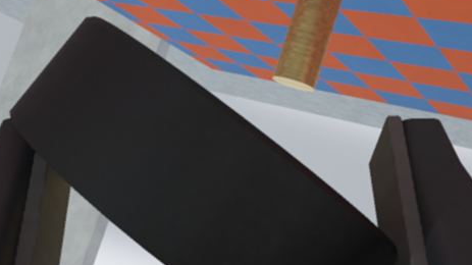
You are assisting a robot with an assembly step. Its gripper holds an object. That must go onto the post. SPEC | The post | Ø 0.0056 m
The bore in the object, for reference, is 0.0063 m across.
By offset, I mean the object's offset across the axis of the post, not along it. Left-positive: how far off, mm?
4.5 mm
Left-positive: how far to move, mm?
-4.5 mm
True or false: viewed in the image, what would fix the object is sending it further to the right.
True
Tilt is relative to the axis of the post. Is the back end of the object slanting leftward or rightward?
It slants leftward.
